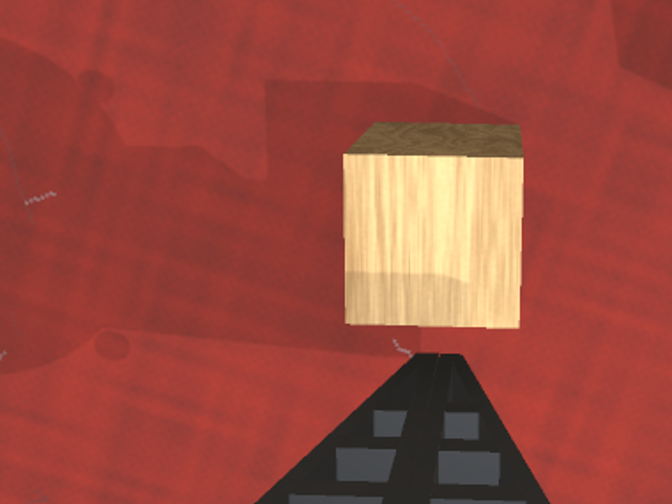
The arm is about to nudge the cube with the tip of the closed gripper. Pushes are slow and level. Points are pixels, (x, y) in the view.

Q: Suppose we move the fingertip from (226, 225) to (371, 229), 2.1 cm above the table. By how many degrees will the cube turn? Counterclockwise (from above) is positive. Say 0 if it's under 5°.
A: 0

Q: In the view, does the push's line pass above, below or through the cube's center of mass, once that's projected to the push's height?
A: Through it
